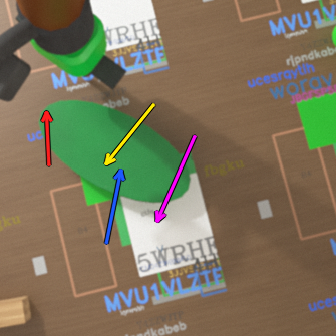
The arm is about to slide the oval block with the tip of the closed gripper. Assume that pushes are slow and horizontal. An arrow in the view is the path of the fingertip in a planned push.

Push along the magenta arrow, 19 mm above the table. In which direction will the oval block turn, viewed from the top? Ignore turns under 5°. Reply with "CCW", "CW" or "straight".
CW
